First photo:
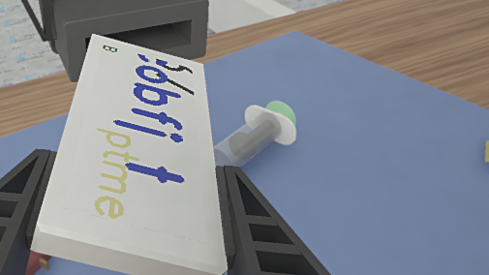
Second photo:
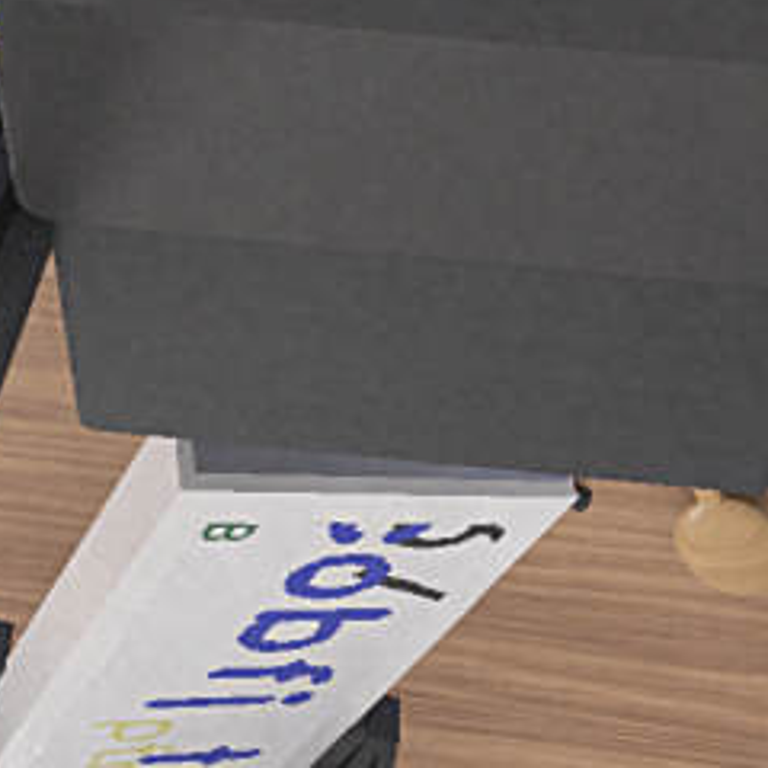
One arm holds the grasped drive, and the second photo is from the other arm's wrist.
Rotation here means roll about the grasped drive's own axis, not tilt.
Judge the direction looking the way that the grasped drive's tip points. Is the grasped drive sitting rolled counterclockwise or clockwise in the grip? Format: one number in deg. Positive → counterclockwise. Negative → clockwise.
-12
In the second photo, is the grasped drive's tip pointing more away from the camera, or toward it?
Toward
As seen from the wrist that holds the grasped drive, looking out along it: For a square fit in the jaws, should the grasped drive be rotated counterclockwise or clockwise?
Counterclockwise
